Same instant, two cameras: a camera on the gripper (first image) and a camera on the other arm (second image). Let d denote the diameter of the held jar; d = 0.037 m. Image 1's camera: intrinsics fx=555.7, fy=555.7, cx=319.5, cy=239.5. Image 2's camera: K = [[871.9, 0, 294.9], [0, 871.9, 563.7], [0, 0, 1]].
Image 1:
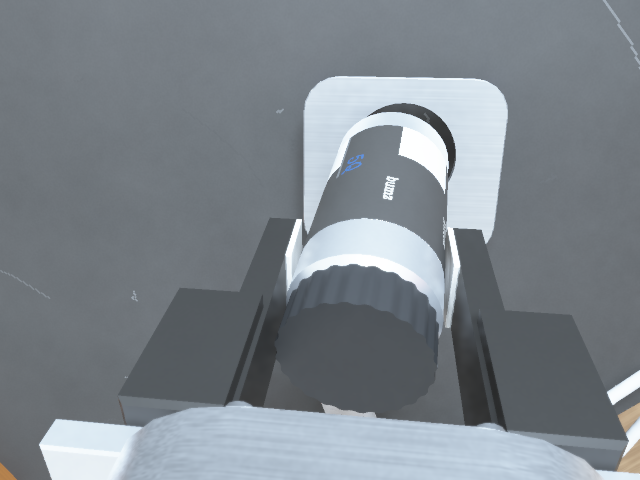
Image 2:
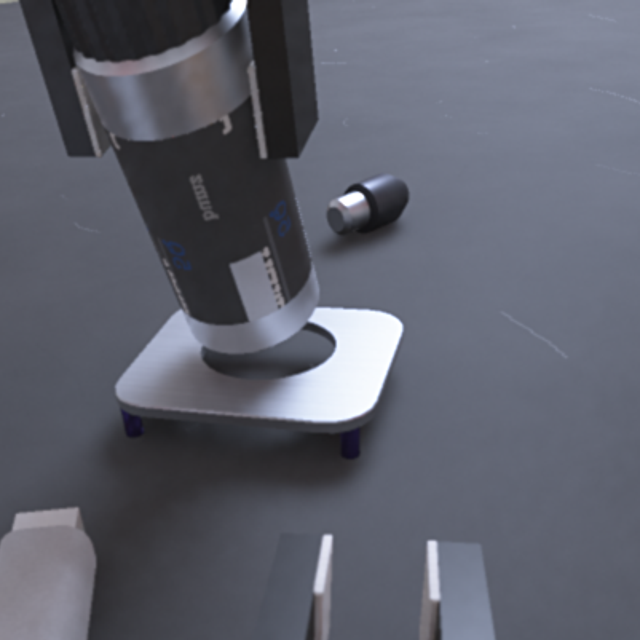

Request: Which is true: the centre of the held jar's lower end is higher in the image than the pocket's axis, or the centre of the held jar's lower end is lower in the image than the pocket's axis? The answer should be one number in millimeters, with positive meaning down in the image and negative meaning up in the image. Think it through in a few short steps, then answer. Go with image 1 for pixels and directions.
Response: Leading end at x=392, y=160, pocket at x=401, y=158
Gap along the axis ≈ 10.0 mm
Pushed straight in, it lands at x=391, y=154
Its miss has a component of 3.0 px up in the image
Scale that way ≈ 2.78 px/mm
Offset = 3.0 / 2.78 = 1.1 mm
Final answer: -1.1
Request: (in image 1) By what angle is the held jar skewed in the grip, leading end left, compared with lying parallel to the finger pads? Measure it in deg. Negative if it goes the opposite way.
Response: -5
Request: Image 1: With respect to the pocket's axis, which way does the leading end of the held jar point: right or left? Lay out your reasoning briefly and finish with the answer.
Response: Leading end at x=392, y=160
50 mm back along its center line: x=375, y=250
If it were straight, that would be at x=398, y=199
The difference has a component of 20.4 px left
At about 3.83 px/mm, that's 20.4 / 3.83 = 5.3 mm
Its rear end leans asin(5.3 / 50) = 6° that way, so its leading end points right
Final answer: Right
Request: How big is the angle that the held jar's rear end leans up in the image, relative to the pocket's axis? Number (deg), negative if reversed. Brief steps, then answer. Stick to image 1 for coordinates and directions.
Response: Leading end at x=392, y=160
50 mm back along its center line: x=375, y=250
If it were straight, that would be at x=398, y=199
The difference has a component of 54.6 px down in the image
At about 3.62 px/mm, that's 54.6 / 3.62 = 15.1 mm
Its rear end leans asin(15.1 / 50) = 18° that way, so its leading end points up in the image
Final answer: -18
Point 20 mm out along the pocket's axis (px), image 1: x=403, y=170
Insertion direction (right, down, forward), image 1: [0.09, -0.33, 0.94]
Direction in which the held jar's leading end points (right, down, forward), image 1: [0.20, -0.60, 0.78]
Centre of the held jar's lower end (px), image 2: x=255, y=310
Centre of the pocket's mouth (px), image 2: x=268, y=346
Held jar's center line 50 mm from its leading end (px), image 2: x=197, y=140
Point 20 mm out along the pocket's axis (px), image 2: x=263, y=277
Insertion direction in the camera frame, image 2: [0.05, 0.76, 0.64]
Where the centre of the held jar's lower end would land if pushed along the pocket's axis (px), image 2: x=258, y=344
